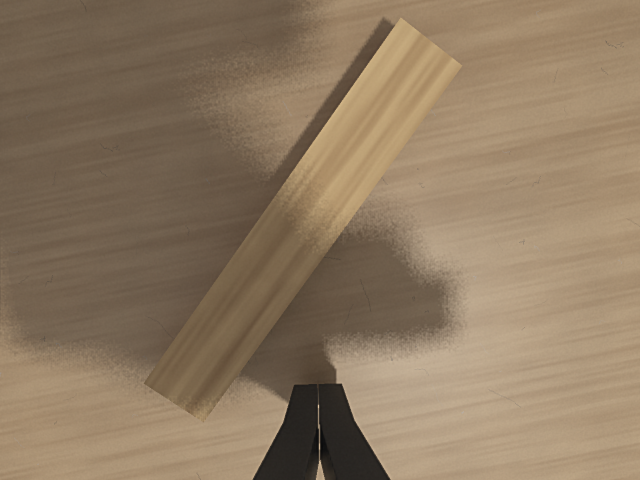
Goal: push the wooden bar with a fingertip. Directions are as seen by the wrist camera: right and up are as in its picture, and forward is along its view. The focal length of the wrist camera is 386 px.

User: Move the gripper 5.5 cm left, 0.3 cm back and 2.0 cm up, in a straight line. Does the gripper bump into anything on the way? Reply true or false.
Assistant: true

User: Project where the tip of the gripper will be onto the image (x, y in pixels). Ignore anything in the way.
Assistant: (155, 347)

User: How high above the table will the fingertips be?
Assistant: 0.6 cm
